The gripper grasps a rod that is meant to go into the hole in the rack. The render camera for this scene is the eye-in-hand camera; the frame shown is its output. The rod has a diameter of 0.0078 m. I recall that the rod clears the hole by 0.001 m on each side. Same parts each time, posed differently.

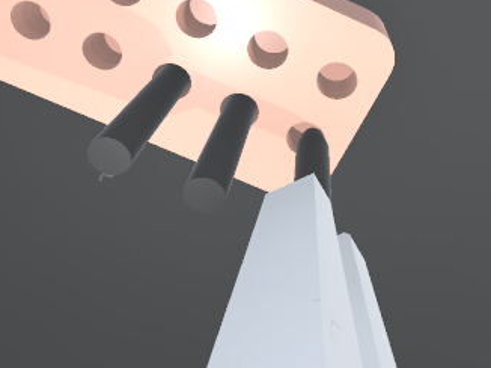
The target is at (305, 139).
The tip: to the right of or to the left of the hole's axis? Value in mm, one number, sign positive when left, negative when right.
-1.8
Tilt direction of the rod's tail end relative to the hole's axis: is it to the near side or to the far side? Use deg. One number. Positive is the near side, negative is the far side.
-4
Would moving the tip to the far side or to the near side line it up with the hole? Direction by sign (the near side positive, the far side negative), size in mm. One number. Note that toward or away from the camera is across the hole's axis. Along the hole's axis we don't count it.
-1.4
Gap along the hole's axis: 0.3 mm

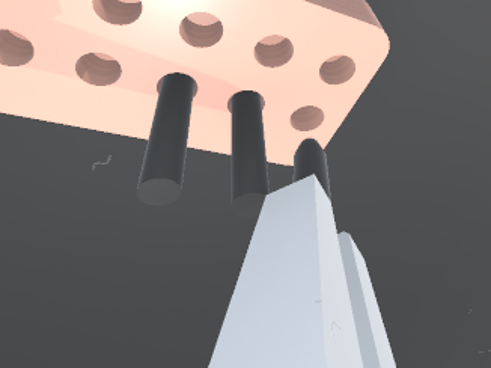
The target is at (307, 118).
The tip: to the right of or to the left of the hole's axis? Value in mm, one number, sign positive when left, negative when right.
1.0
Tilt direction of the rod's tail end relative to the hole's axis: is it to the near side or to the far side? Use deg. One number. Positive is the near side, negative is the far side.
17
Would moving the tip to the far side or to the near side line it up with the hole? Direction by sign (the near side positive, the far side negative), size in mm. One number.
-1.8
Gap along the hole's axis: 10.9 mm

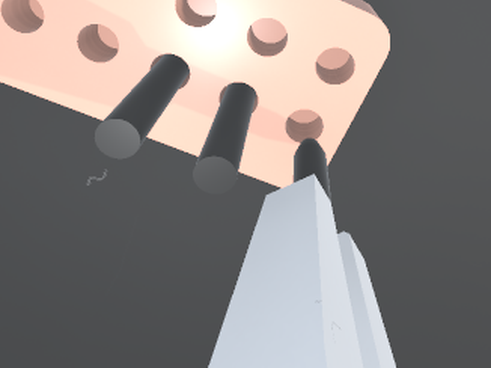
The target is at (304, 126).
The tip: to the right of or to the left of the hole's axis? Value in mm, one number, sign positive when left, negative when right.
-1.1
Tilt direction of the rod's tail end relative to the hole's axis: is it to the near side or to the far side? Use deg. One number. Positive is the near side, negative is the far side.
0
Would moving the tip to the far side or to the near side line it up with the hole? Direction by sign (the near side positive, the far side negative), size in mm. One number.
4.2
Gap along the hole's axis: 2.5 mm

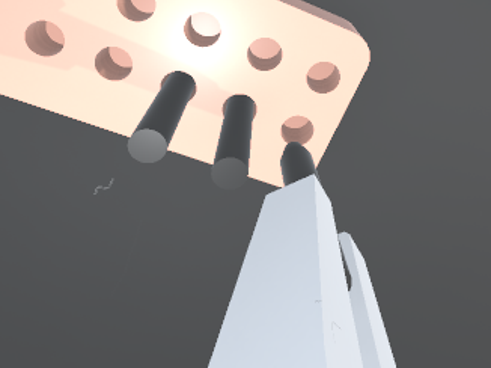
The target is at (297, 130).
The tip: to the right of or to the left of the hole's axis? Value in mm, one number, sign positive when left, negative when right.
1.6
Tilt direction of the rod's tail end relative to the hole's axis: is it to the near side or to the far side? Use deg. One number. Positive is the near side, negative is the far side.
1
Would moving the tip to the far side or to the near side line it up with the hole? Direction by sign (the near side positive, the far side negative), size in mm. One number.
-4.0
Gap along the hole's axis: 15.7 mm

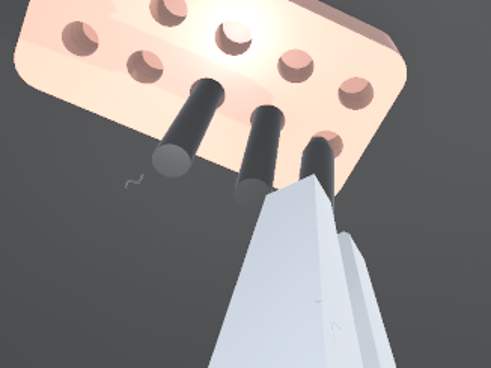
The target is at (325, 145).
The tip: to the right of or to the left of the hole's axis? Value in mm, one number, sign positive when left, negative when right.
1.8
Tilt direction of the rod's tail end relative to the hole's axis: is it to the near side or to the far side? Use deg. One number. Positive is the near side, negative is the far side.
0
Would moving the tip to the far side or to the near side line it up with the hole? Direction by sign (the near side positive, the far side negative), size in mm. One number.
-7.4
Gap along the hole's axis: 10.4 mm

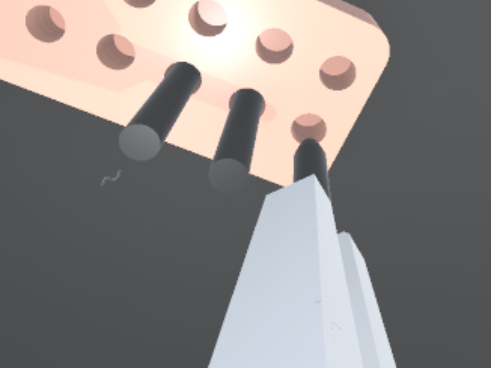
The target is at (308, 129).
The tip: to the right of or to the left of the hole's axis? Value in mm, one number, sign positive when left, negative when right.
0.0
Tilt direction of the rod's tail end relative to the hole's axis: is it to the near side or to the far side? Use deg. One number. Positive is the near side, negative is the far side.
0
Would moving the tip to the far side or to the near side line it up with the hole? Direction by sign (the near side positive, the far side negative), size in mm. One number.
0.0
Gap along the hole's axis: 7.9 mm

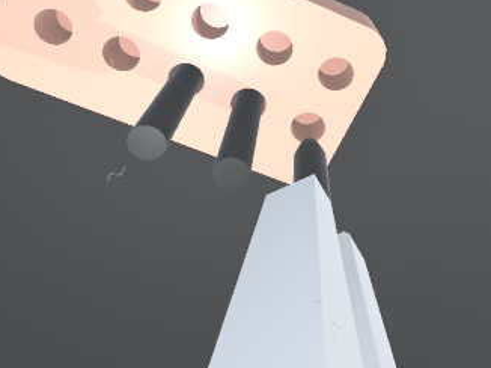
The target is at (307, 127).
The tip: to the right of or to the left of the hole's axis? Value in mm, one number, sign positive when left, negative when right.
-0.2
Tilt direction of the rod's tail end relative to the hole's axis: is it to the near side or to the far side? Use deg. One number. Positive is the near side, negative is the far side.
1
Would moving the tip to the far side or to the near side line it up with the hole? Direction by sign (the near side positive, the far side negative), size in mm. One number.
-1.9
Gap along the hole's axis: 11.4 mm

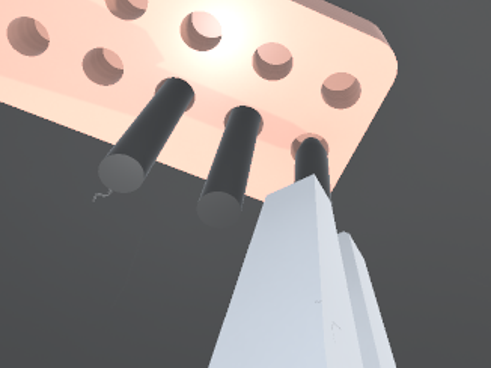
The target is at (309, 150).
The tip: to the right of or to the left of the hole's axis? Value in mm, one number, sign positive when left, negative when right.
-0.4
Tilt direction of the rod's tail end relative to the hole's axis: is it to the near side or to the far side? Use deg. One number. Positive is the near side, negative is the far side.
0
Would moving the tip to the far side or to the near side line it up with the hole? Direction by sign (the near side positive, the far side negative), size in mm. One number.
-1.3
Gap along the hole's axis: 0.2 mm
